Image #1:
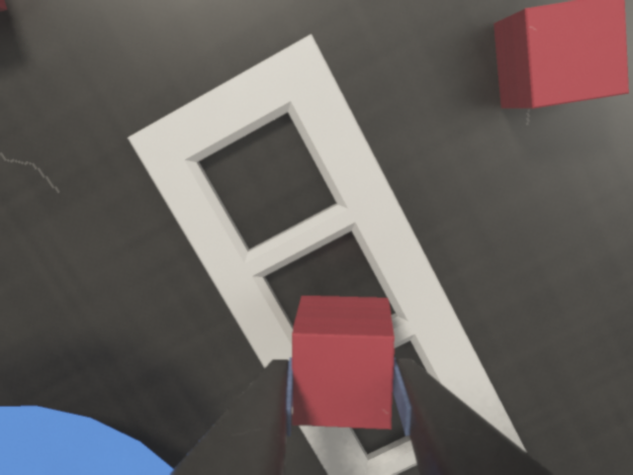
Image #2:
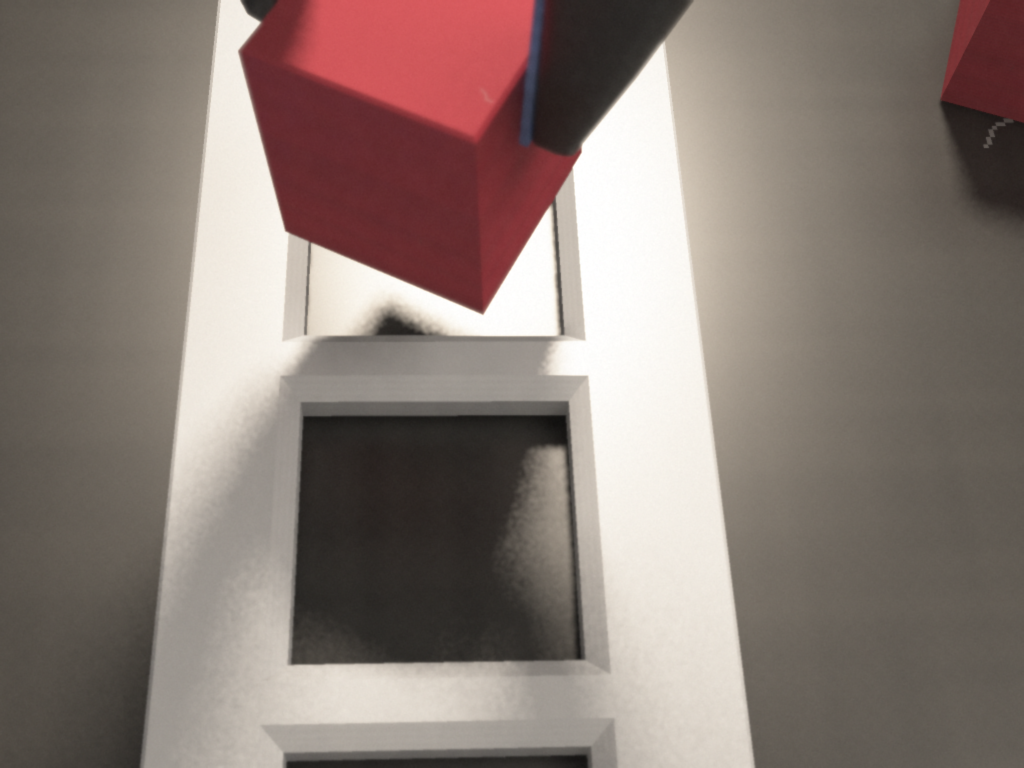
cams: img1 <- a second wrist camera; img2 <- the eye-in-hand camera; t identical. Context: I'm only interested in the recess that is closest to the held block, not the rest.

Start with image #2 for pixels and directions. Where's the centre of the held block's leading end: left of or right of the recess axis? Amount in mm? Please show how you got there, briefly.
Leading end at (436, 193), recess at (434, 218)
Gap along the axis ≈ 13.1 mm
Pushed straight in, it lands at (435, 268)
Its miss has a component of 1.7 px right
Scale that way ≈ 9.18 px/mm
Offset = 1.7 / 9.18 = 0.2 mm
Answer: 0.2 mm right
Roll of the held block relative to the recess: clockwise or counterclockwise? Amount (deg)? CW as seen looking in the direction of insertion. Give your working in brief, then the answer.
Across its leading end, its midline runs from (341, 155) to (534, 233)
Matched to the recess, that would run from (326, 197) to (545, 190)
So it's rolled about 29° clockwise
Answer: 29° clockwise
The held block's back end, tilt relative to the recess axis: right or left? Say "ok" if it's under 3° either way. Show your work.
Leading end at (436, 193)
20 mm back along its center line: (423, 49)
If it were straight, that would be at (438, 50)
The difference has a component of 14.6 px left
At about 11.65 px/mm, that's 14.6 / 11.65 = 1.3 mm
Its back end leans asin(1.3 / 20) = 4° that way, so its leading end points right
Answer: left
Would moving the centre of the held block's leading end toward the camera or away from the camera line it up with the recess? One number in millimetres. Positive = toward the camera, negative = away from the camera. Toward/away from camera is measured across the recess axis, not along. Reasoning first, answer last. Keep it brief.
Image #2: leading end at (436, 193), recess at (434, 218)
Image #1: leading end at (344, 336), recess at (330, 299)
Let g be the gap along the axis, d the offset away from image #2's camera, and s the offset to the right in image #2
s ≈ 0.2 mm
In image #2 it looks 2.4 mm out along the axis: 0.6 g + 0.8 d = 2.4
In image #1 it looks 9.7 mm out along the axis: 0.31 g - 0.87 d - 0.38 s = 9.7
Solving: g = 12.9 mm, d = -6.7 mm
Answer: -6.7
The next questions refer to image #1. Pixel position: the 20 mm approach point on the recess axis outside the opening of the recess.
(332, 324)
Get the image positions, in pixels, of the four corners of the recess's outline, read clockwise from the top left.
(261, 279), (352, 231), (398, 318), (310, 363)
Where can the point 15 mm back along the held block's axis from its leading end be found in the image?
(342, 362)
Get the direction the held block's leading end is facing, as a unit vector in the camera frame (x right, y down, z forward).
[0.06, -0.23, 0.97]
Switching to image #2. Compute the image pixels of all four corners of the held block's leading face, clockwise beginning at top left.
(394, 82), (582, 155), (483, 317), (285, 233)
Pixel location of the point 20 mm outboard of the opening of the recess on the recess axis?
(435, 95)
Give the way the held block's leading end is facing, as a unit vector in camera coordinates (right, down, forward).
[0.00, 0.49, 0.87]
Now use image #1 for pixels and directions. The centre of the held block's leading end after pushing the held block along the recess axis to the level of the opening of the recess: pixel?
(342, 319)
